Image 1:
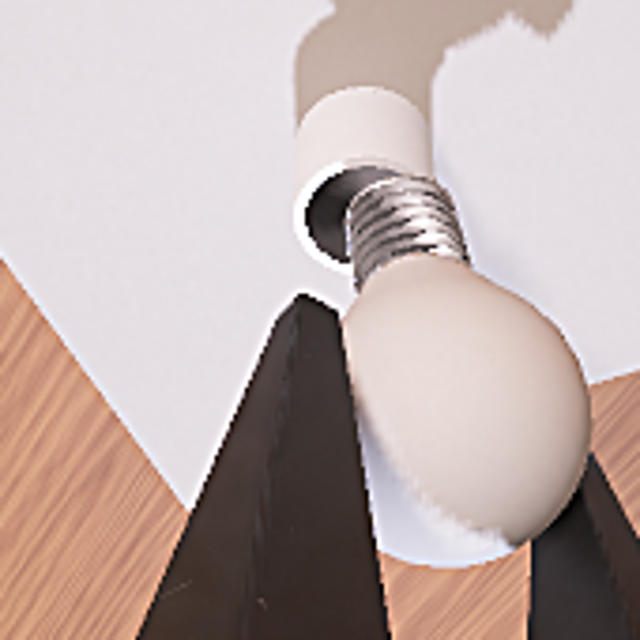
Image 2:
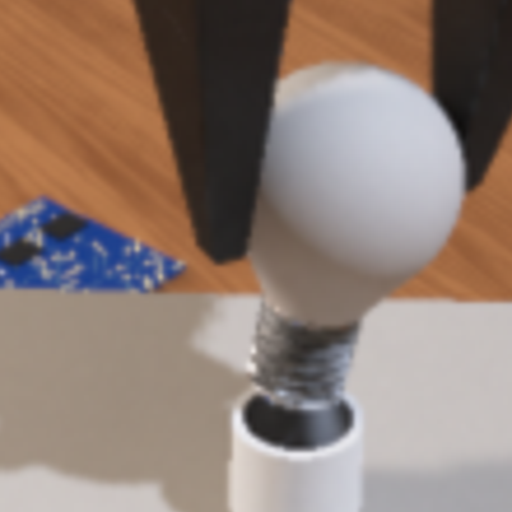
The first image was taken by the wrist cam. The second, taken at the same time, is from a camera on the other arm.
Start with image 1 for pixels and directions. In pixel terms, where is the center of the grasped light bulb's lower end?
[399, 215]
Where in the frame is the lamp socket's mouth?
[366, 218]
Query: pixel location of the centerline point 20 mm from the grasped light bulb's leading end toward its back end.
[427, 337]
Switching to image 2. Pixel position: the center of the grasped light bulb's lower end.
[294, 382]
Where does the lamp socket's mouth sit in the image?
[297, 416]
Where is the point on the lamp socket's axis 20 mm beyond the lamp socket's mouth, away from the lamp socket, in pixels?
[301, 295]
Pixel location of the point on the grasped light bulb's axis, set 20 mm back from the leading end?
[324, 259]
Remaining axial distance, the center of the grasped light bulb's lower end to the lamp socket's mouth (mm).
2.5 mm
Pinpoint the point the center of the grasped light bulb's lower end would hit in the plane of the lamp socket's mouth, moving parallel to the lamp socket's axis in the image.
[294, 397]
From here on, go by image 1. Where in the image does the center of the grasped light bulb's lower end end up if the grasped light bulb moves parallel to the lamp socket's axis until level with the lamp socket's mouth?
[398, 203]
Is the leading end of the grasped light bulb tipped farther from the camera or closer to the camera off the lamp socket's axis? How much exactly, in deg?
8° closer
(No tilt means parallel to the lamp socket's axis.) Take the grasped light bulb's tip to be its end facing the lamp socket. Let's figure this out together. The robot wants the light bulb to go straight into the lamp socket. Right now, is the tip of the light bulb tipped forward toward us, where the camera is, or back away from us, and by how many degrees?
Forward toward us, 8 degrees.
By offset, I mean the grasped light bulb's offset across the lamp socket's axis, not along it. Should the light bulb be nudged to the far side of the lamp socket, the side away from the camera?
Yes
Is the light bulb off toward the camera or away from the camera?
toward the camera
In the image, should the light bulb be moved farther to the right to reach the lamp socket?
No
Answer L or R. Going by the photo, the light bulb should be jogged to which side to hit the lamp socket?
L
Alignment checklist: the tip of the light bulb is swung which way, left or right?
left
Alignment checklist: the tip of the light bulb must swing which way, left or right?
right
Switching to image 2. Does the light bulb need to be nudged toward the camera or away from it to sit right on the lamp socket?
Toward it
